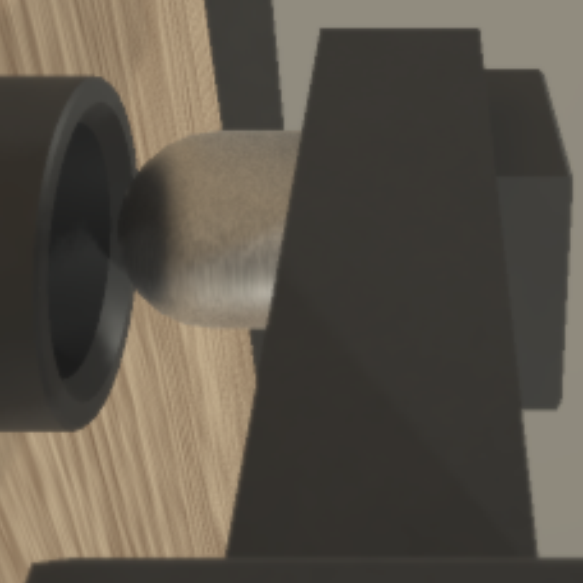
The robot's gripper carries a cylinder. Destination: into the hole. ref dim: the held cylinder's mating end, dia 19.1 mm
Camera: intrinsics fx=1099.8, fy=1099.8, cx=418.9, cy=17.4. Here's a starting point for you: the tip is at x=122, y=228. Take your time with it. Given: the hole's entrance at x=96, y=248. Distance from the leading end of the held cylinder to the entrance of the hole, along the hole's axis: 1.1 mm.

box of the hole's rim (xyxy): [55, 123, 129, 379]
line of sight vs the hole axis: 74°
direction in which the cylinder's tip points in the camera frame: [-1.00, 0.00, 0.00]
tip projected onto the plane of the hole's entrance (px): x=111, y=228
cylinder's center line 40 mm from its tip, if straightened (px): x=528, y=228
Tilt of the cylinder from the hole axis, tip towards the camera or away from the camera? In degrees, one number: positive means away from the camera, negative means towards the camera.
0
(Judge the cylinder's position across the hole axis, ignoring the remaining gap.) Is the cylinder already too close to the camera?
No
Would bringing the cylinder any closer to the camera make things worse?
No
